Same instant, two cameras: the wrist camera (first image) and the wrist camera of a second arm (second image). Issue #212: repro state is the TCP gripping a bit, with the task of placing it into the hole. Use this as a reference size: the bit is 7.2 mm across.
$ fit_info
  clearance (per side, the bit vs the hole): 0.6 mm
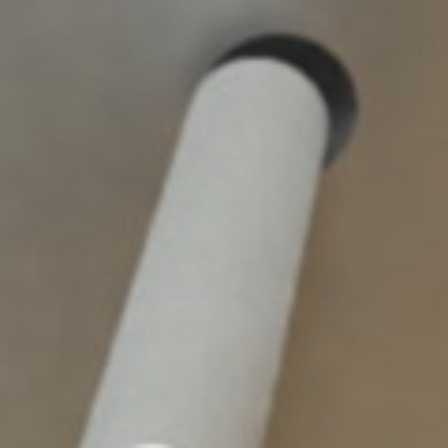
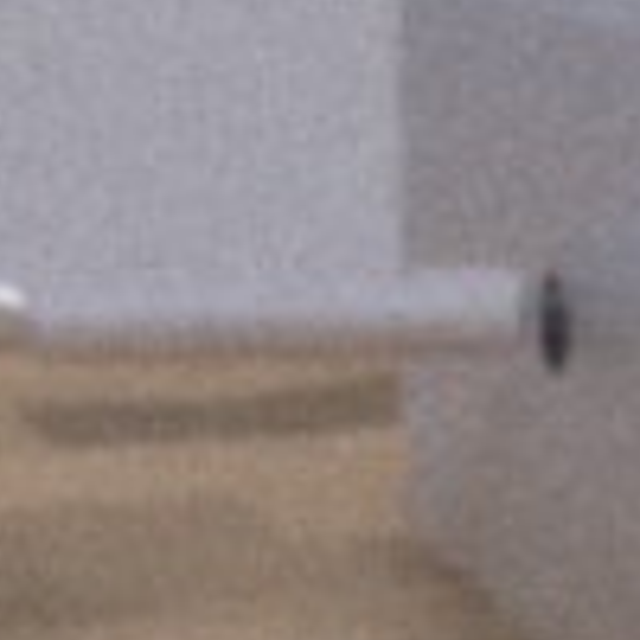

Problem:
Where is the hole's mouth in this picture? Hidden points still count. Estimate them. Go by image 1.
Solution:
(278,108)
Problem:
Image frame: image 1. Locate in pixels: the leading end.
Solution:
(259,116)
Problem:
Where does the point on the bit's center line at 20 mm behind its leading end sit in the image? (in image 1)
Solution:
(212,295)
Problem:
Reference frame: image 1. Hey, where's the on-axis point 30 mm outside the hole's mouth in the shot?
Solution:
(304,328)
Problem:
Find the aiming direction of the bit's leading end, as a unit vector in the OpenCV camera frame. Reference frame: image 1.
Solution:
[0.22, -0.40, 0.89]
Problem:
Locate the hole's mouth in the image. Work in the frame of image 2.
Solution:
(553,324)
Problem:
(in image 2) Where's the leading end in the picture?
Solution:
(522,313)
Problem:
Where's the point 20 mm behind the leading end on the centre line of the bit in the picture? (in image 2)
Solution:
(275,317)
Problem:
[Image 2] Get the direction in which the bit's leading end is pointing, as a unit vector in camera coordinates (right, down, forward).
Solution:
[1.00, -0.02, -0.03]
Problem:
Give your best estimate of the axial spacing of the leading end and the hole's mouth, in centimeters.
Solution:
0.25
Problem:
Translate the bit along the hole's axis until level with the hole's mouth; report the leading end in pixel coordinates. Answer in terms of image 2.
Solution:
(551,311)
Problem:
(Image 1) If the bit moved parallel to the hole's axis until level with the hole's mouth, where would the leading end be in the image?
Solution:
(258,101)
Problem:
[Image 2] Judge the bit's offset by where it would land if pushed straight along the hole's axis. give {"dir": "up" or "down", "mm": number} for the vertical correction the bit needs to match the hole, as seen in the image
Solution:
{"dir": "down", "mm": 1.1}
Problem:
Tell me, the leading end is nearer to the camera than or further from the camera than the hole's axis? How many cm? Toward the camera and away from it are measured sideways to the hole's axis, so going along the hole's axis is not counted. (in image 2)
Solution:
0.04 cm further
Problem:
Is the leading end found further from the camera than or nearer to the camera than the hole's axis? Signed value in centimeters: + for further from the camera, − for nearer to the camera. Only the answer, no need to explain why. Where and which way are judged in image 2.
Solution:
0.04
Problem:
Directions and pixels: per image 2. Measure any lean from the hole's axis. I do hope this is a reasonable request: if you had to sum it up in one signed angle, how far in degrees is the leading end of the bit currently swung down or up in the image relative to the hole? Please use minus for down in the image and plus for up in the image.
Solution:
-2.6°
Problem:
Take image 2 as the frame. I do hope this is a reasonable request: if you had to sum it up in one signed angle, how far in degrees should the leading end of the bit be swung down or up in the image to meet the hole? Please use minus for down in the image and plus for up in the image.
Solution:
+2.6°
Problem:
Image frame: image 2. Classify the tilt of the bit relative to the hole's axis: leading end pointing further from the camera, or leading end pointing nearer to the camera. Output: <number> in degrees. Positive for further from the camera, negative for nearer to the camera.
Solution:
-9.6
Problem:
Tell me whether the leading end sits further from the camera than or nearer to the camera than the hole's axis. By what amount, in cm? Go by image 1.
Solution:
0.05 cm nearer
